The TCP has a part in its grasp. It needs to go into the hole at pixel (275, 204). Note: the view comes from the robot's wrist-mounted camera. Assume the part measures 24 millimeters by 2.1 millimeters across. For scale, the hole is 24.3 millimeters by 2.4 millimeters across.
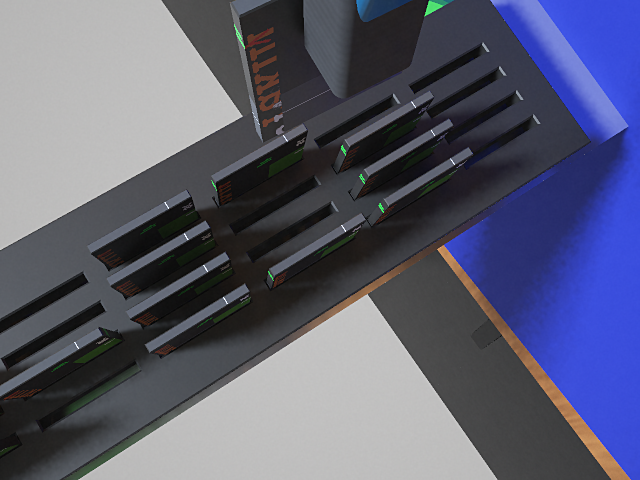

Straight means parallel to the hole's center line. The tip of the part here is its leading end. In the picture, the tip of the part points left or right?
right
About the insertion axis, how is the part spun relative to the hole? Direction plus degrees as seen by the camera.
CW 4°
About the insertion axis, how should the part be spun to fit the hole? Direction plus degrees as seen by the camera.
CCW 4°
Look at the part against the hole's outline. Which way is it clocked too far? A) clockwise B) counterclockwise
A
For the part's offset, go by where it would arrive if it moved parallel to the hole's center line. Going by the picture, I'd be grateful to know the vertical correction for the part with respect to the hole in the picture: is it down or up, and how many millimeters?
Up, 0.8 mm
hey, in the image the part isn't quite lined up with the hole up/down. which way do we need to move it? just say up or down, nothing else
up
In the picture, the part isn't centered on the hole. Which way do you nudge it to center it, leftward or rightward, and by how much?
Leftward, 5.5 mm
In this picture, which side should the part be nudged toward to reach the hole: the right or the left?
It should be nudged toward the left.
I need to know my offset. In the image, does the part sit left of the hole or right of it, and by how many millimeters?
Right of it, 5.5 mm
